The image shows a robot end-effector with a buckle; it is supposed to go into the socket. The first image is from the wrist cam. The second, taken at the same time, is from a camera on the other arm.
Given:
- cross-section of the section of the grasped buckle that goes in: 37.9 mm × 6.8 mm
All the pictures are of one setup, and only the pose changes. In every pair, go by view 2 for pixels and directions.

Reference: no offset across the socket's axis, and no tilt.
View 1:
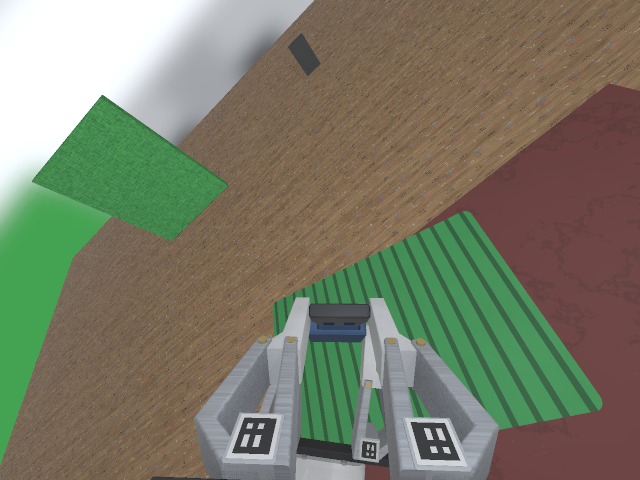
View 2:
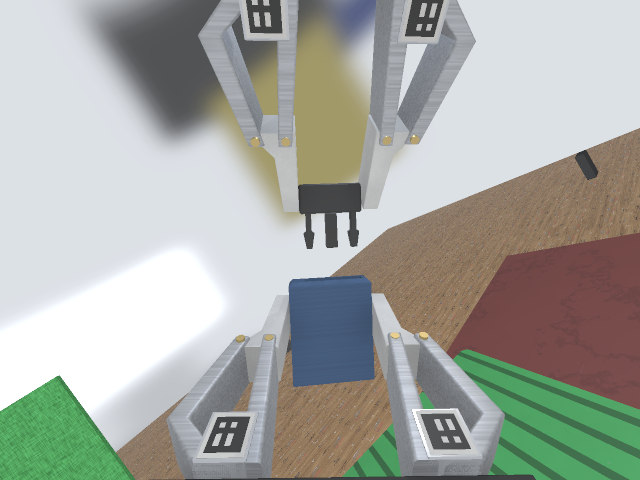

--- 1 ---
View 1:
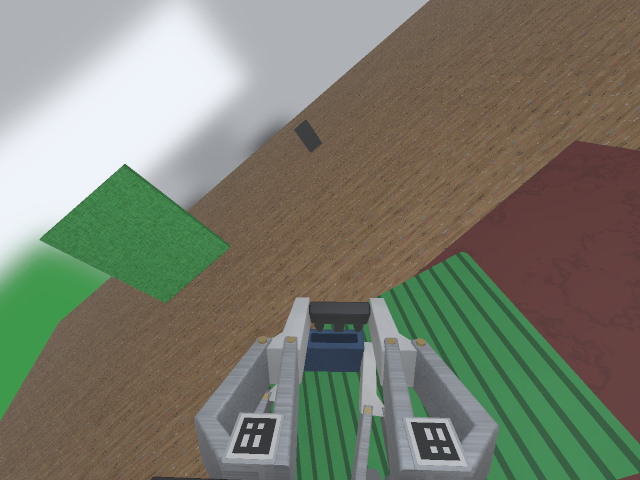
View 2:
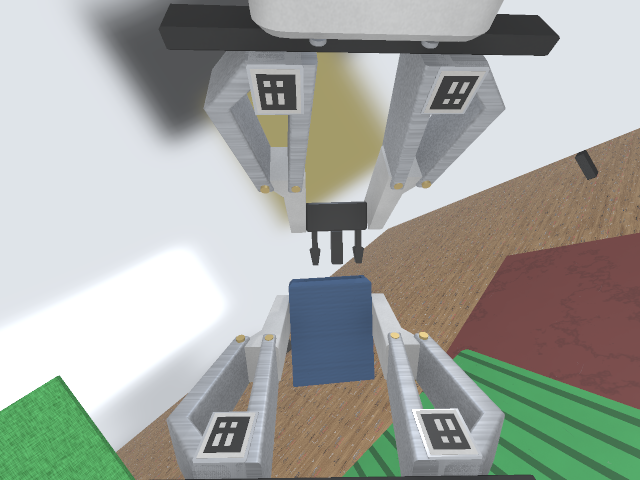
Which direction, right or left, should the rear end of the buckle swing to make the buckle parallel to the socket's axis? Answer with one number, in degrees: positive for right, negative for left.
-1

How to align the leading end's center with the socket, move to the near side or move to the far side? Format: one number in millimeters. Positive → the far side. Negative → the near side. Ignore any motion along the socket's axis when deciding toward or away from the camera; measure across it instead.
-5.1

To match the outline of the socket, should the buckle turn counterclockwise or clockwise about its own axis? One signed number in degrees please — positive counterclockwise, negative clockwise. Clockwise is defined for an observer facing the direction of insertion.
0

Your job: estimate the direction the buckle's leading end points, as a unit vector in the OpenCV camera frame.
[0.02, 0.99, 0.13]

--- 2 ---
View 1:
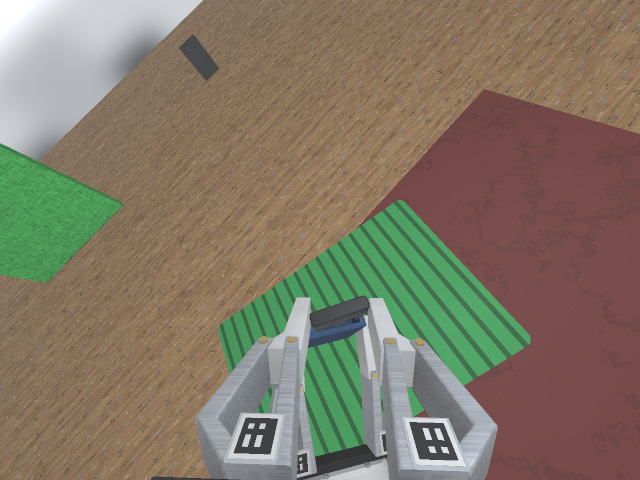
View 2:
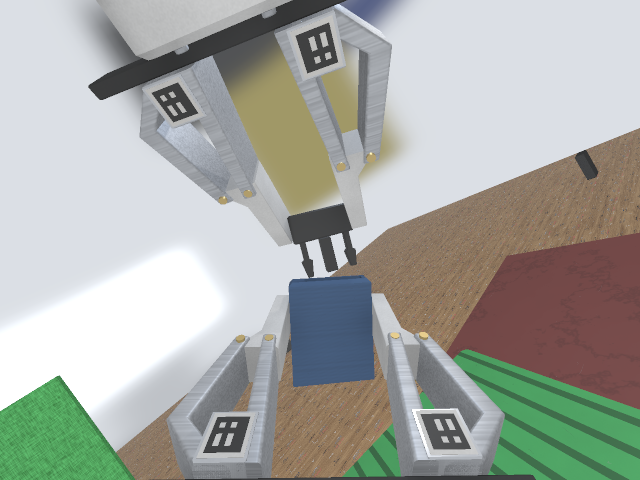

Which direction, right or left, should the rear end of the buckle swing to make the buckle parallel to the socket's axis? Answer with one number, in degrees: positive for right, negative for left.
12

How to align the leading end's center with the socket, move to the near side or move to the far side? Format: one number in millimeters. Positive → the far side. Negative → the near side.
0.2

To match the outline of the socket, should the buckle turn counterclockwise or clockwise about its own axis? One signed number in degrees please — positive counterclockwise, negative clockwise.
-4

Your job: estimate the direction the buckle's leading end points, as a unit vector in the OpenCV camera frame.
[0.24, 0.97, 0.05]

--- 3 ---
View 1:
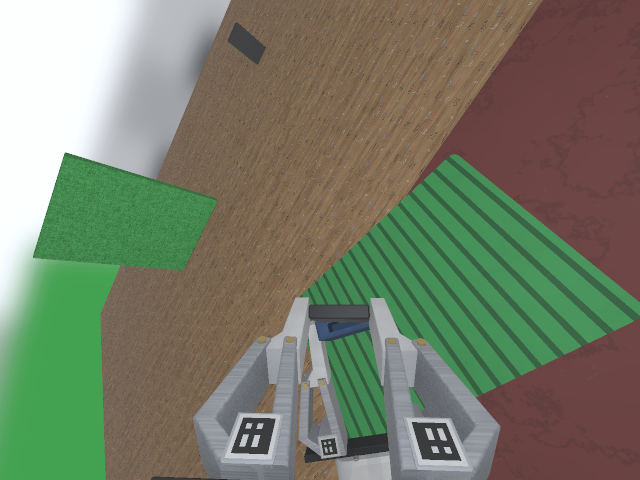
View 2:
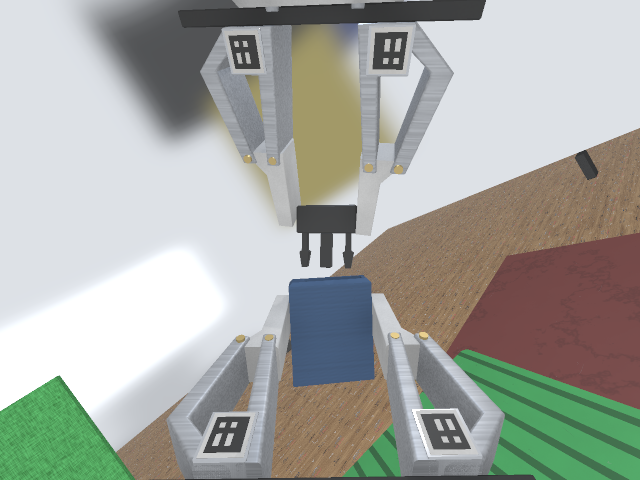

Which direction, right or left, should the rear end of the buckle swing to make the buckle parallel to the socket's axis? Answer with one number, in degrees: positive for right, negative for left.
-3

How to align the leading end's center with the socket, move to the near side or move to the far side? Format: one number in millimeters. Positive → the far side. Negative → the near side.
-2.6

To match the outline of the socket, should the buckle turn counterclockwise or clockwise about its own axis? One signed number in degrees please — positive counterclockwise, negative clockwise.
16

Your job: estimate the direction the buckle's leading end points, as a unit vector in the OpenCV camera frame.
[-0.01, 1.00, 0.01]

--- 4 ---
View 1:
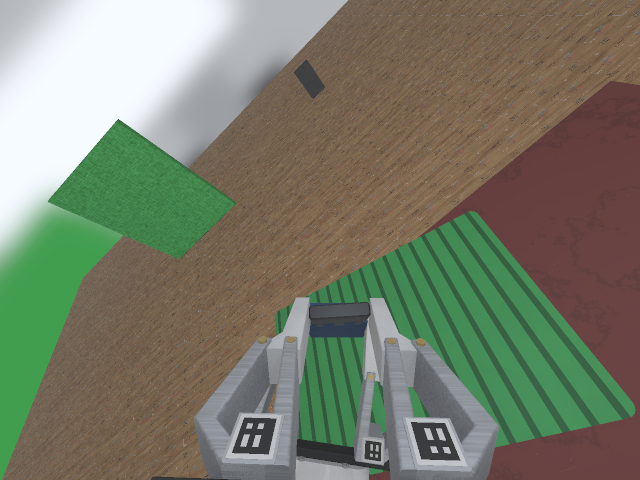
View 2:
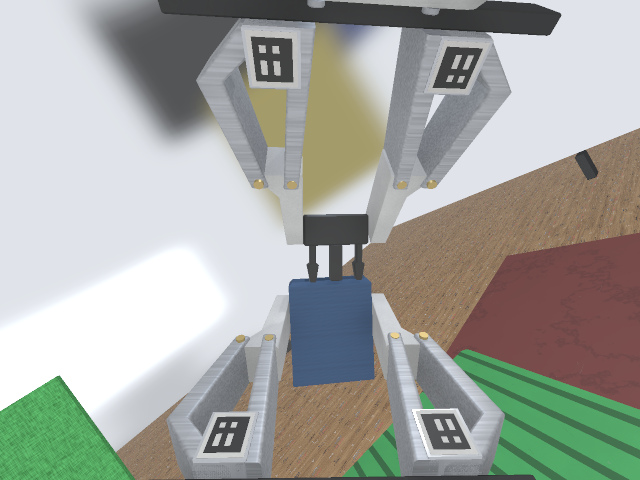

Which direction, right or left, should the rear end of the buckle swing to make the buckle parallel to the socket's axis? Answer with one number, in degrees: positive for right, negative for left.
-2

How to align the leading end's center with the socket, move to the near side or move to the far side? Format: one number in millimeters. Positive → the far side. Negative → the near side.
7.6

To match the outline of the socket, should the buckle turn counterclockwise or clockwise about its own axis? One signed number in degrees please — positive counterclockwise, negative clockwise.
-4

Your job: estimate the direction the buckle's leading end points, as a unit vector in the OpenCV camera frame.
[0.01, 0.99, 0.11]
